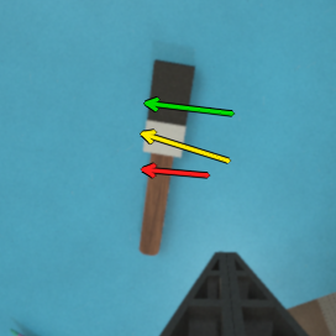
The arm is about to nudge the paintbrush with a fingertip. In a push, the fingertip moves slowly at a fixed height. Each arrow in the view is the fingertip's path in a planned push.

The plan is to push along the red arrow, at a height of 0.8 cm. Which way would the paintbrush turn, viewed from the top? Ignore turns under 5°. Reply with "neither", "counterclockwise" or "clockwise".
clockwise
